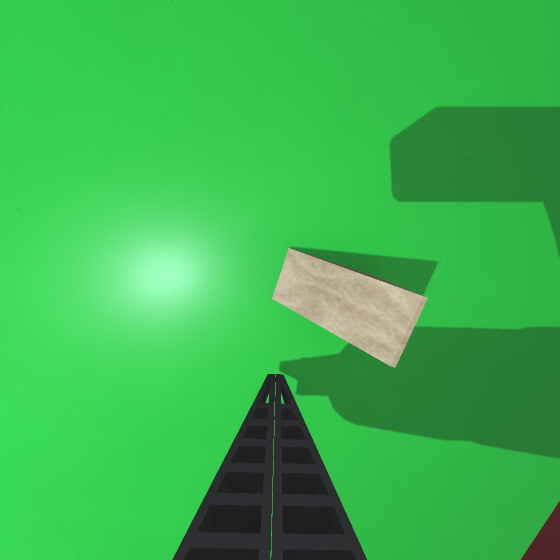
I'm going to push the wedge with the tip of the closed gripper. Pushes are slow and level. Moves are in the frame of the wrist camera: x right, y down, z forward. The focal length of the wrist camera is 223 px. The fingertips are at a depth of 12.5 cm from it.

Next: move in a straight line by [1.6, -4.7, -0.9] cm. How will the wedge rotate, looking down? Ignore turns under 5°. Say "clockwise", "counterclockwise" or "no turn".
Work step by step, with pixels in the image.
The push goes from [275, 378] to [306, 295].
In the image, it goes mostly up.
The center of mass is at [343, 298].
The push's line passes left of the center of mass.
Pushing up, left of the center of mass, turns it clockwise.
Answer: clockwise

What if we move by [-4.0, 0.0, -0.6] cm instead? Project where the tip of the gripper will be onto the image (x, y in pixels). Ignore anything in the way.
[200, 383]

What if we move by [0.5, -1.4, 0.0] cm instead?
[284, 353]

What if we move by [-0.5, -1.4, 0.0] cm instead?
[265, 354]
